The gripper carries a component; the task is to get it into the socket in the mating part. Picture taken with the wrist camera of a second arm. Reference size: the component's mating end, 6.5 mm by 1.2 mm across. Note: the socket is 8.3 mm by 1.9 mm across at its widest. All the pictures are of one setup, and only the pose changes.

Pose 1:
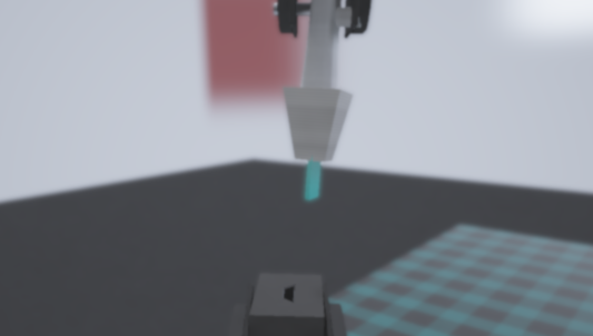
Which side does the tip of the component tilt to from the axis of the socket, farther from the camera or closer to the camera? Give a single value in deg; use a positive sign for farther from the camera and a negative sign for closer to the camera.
-5
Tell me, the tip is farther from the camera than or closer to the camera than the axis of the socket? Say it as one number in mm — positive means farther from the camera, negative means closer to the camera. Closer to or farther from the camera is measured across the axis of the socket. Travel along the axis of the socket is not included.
0.6
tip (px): [310, 198]
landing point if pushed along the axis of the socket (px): [308, 292]
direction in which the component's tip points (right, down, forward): [-0.07, 0.99, 0.14]

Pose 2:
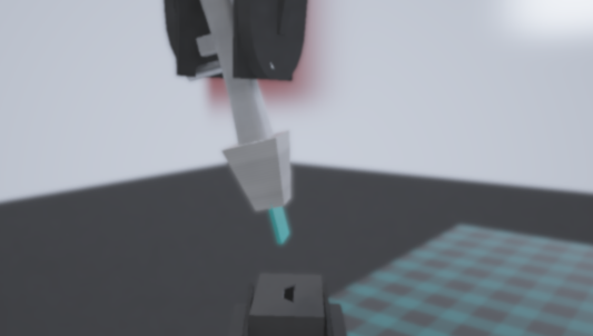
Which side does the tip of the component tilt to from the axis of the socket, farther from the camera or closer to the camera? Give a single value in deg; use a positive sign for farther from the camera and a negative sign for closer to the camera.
0
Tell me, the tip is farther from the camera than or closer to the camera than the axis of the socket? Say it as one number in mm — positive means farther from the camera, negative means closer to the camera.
1.4
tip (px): [283, 239]
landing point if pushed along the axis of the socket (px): [282, 290]
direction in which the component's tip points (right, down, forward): [0.24, 0.95, 0.21]

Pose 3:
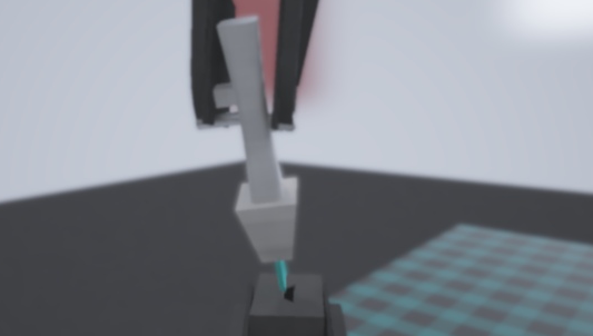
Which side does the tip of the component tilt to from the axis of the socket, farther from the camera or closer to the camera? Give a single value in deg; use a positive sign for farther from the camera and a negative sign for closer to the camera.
14
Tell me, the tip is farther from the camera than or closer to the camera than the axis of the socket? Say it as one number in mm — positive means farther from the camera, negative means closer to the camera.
0.8
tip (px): [283, 283]
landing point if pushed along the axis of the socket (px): [282, 291]
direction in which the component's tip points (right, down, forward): [0.13, 0.88, 0.45]

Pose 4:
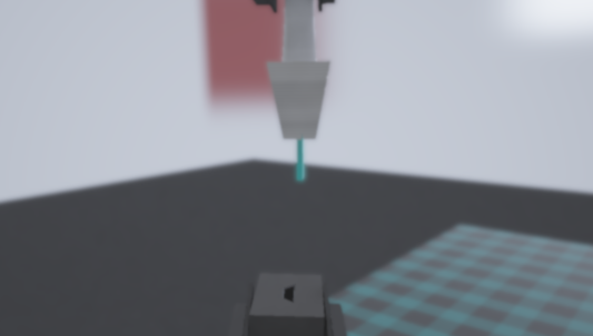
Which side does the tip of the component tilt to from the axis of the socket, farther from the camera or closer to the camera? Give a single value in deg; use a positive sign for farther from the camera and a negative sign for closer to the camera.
-2
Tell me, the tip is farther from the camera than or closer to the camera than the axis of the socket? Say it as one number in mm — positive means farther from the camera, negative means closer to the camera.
-2.9
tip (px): [300, 178]
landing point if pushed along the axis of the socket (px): [298, 299]
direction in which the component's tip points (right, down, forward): [0.01, 0.98, 0.19]

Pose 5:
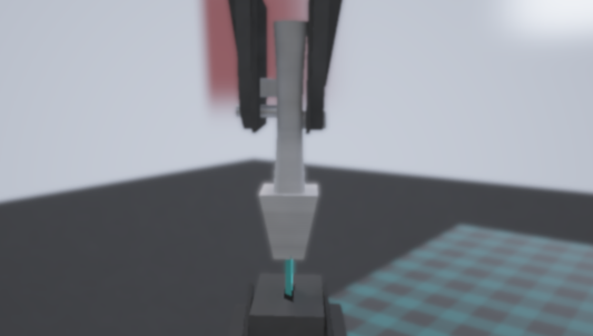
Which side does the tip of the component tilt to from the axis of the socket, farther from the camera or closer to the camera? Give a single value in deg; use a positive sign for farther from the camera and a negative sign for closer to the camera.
0
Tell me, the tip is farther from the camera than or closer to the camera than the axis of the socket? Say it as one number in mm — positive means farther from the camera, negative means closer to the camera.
-0.1
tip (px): [288, 289]
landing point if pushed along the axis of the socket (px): [288, 293]
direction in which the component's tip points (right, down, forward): [-0.01, 0.97, 0.22]

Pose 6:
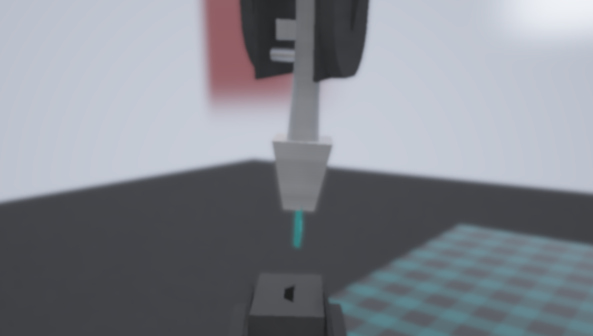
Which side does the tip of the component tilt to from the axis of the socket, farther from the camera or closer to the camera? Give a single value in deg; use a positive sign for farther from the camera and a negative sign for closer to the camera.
2
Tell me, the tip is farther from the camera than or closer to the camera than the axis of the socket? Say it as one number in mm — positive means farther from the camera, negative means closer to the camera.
-0.1
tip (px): [297, 242]
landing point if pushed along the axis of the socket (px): [296, 293]
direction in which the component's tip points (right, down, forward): [-0.05, 0.96, 0.26]

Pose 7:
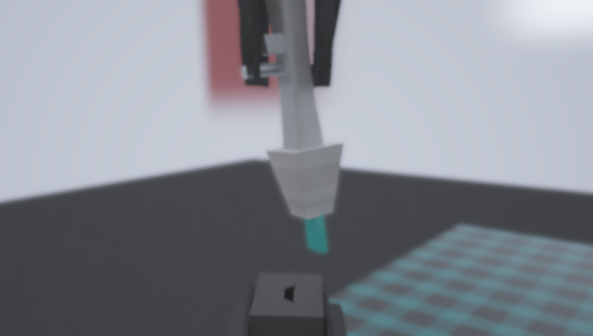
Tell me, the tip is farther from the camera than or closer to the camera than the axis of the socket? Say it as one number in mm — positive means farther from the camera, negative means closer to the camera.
0.4
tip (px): [316, 249]
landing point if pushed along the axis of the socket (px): [315, 292]
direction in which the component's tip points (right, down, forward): [0.13, 0.97, 0.22]

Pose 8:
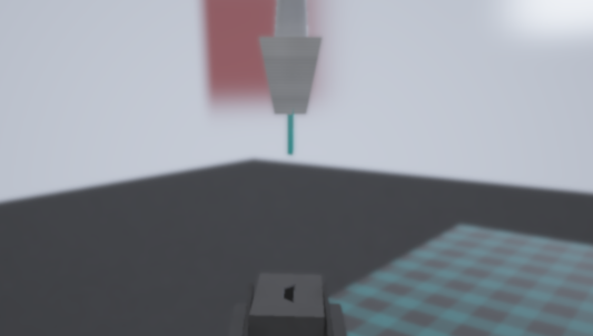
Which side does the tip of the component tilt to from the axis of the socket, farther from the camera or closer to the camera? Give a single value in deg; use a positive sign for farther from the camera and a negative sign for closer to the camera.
0
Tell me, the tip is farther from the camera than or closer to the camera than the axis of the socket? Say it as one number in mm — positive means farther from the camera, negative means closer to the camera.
0.0
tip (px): [290, 153]
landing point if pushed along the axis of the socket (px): [288, 292]
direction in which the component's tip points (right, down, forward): [-0.01, 0.98, 0.22]
